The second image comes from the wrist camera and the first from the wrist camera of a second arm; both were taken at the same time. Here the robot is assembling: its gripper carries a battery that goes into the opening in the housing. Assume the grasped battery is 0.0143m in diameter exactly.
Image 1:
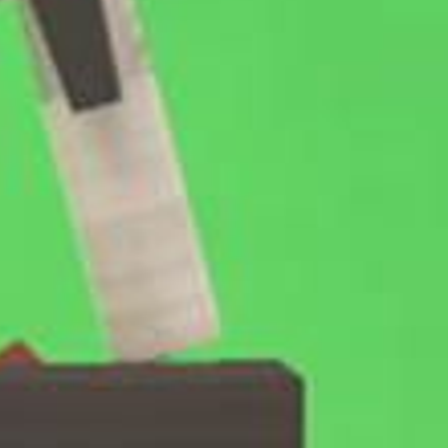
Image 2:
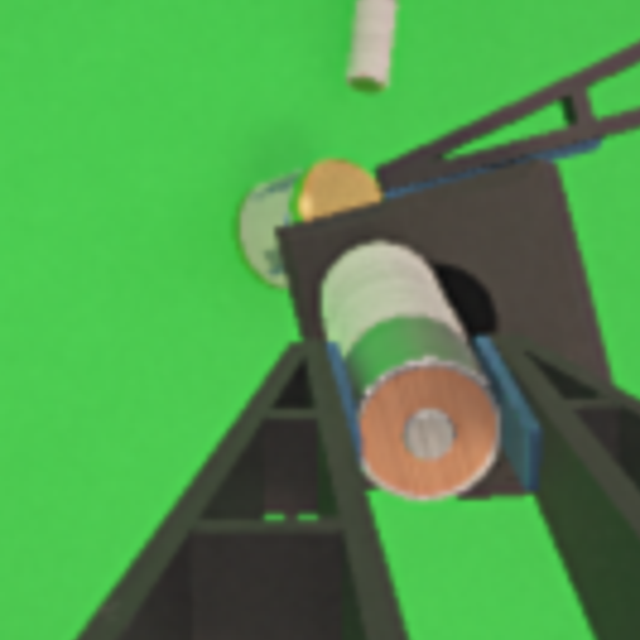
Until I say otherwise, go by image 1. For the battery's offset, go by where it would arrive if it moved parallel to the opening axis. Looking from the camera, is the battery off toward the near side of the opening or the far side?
Far side
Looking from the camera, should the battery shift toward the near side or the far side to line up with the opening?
Near side
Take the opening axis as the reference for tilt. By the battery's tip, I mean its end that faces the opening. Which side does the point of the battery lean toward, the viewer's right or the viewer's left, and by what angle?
The viewer's right, 13.5°
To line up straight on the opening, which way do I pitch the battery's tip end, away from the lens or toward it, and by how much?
Toward the lens, 14.7°
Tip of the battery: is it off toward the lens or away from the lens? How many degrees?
Away from the lens, 14.7°
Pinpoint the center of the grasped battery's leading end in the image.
(165, 346)
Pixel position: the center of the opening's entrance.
(131, 367)
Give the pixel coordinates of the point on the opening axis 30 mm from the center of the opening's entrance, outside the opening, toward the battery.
(127, 124)
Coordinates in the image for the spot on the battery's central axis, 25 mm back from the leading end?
(114, 154)
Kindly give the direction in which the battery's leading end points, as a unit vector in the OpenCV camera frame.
[0.26, 0.96, -0.03]
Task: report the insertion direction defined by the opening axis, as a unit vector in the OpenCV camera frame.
[0.00, 0.97, -0.26]
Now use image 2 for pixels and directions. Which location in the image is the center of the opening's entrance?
(435, 325)
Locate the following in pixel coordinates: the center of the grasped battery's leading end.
(378, 299)
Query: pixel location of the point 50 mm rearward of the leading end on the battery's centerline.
(428, 432)
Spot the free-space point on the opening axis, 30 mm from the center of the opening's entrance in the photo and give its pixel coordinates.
(391, 344)
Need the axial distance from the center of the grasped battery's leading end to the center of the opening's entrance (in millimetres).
2.7 mm
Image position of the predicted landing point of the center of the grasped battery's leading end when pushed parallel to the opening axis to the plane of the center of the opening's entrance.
(383, 297)
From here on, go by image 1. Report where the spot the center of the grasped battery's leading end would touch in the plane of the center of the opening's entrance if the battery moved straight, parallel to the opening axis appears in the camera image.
(166, 368)
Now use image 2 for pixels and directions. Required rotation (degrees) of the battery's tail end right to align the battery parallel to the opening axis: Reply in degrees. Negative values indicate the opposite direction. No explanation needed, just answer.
-15.8
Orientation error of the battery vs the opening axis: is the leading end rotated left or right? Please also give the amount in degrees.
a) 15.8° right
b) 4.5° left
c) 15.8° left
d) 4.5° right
c
